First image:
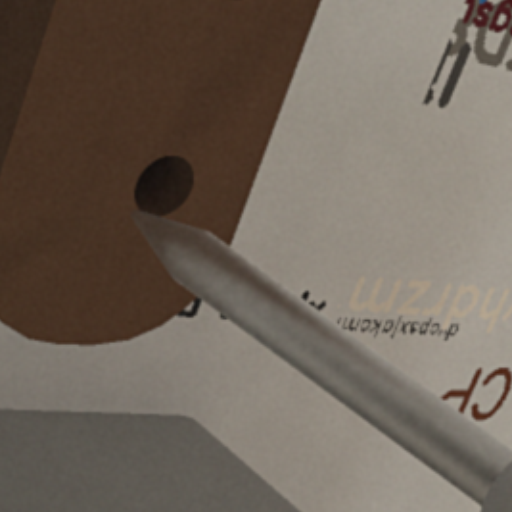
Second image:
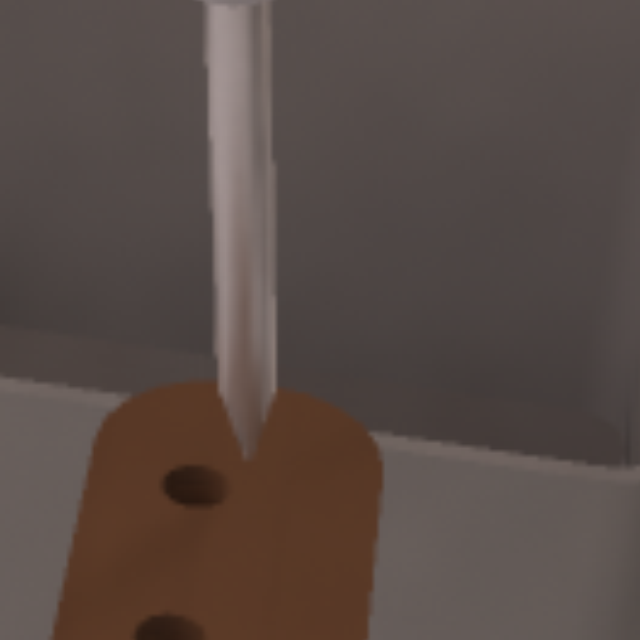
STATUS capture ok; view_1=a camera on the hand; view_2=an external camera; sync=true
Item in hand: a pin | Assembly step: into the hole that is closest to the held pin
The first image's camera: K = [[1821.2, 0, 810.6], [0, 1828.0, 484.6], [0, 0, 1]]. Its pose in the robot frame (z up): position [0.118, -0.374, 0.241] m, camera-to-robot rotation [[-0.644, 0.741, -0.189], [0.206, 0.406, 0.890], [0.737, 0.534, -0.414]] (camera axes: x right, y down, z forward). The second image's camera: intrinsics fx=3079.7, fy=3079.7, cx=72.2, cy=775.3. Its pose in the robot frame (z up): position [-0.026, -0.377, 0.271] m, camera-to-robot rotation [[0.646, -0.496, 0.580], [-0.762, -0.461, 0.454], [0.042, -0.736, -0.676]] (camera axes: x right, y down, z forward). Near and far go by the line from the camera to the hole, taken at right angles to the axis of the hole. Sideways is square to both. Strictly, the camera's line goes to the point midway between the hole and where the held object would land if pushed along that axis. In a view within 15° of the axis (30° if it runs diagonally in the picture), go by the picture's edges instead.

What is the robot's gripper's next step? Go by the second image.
Tilt the pin's tail end 6 deg right, pivoting on its tip. Move the pin 3.3 mm left and 1.2 mm closer to the camera. Then guide it straight in.
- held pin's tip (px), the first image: (133, 213)
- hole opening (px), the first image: (164, 186)
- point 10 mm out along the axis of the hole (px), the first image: (254, 257)
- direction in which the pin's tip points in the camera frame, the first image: [-0.78, -0.53, 0.32]
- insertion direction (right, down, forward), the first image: [-0.74, -0.53, 0.41]
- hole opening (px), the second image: (196, 486)
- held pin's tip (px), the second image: (249, 457)
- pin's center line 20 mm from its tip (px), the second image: (242, 196)
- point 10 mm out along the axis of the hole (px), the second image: (207, 362)
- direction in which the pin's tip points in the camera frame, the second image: [0.06, 0.75, 0.66]
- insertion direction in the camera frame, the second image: [-0.04, 0.74, 0.68]
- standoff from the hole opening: 1.9 mm
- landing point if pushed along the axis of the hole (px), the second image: (246, 479)
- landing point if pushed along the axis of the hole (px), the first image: (117, 200)
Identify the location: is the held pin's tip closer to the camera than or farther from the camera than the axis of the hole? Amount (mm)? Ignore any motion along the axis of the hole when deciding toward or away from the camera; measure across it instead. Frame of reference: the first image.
2.3 mm closer
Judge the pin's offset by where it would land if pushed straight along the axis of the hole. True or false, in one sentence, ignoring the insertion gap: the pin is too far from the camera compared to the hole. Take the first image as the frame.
False, it is not too far from the camera.
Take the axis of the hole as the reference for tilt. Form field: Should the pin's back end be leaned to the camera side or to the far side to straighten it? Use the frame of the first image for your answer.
The back end should be leaned 5° to the camera side.
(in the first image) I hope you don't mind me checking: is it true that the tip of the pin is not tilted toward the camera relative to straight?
No
